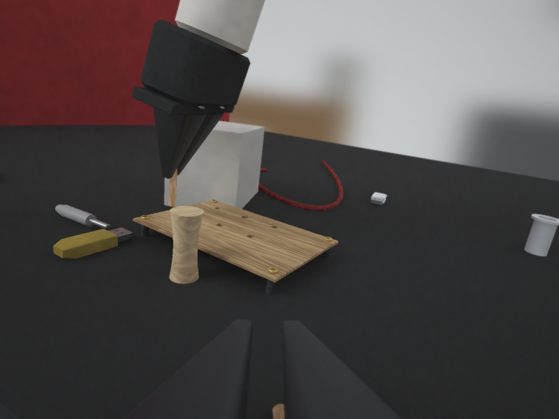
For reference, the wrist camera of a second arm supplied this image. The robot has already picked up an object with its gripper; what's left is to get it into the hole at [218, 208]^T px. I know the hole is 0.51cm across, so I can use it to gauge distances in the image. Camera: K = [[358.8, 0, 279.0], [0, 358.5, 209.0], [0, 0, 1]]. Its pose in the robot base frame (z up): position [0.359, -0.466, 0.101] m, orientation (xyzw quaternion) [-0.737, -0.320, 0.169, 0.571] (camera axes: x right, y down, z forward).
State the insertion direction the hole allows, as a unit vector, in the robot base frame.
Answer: [0.00, 0.00, -1.00]
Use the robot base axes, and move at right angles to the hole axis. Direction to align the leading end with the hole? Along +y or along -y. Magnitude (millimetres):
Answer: 40 mm +y
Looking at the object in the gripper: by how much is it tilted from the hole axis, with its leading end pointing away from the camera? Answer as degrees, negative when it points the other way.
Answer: 0
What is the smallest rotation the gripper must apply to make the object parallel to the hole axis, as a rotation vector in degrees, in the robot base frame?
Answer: [0, 0, 0]
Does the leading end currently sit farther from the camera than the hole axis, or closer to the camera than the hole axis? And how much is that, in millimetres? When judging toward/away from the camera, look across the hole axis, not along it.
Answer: Unclear from this view: probably between 28 mm closer and 16 mm closer. A closer look or another angle would help.
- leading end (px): x=172, y=206
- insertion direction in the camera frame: [-0.12, 0.95, 0.29]
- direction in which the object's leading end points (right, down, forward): [-0.11, 0.95, 0.29]
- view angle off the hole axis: 72°
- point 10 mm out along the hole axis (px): x=218, y=196
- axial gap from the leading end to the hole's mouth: 7 mm
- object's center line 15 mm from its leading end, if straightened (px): x=173, y=185
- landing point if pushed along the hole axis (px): x=172, y=215
